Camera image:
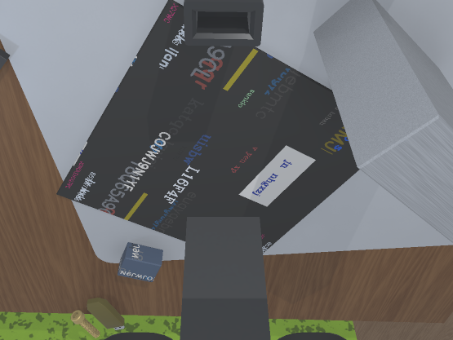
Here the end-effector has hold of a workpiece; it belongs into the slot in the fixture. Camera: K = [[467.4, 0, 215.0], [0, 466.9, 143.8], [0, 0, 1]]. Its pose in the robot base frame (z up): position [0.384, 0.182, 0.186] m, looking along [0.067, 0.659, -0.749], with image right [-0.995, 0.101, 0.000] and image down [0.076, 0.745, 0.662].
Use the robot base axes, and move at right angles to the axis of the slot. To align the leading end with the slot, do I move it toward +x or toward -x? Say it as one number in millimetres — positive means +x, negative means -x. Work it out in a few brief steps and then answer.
Move to the right ≈ 1.1 mm, along [-1.00, 0.07, 0.00]
Move away from the viewer ≈ -4.1 mm, along [0.07, 1.00, 0.00]
x: 1.1 × -1.0 + -4.1 × 0.07 = -1.4 mm
Answer: -1.4

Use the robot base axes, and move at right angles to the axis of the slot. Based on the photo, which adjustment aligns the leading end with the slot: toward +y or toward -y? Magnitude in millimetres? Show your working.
Move to the right ≈ 1.1 mm, along [-1.00, 0.07, 0.00]
Move away from the viewer ≈ -4.1 mm, along [0.07, 1.00, 0.00]
y: 1.1 × 0.07 + -4.1 × 1.0 = -4.0 mm
Answer: -y, 4.0 mm

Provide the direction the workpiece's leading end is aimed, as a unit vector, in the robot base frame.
[0.00, 0.00, -1.00]

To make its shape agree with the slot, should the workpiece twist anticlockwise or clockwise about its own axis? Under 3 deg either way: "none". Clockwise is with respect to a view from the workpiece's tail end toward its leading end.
none

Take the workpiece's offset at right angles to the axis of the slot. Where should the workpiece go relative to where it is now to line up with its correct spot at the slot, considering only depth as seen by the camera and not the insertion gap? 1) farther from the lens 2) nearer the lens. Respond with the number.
2

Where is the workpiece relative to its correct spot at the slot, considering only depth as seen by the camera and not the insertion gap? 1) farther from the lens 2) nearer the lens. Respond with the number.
1

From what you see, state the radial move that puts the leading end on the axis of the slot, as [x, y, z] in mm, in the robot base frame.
[-1.4, -4.0, 0.0]

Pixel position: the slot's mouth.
(223, 24)

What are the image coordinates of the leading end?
(223, 223)

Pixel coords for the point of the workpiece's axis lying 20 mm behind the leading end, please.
(224, 315)

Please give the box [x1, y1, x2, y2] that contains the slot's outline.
[196, 13, 250, 35]

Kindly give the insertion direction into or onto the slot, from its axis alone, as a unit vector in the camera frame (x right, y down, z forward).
[0.00, -0.66, 0.75]

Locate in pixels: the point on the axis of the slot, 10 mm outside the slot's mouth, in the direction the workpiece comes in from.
(223, 40)

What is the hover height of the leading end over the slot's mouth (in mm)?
78.2 mm

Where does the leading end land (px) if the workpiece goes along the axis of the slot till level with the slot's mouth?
(220, 36)

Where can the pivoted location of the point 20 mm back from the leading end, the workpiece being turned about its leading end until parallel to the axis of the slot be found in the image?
(224, 315)

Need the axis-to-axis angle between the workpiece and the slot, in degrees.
0 deg
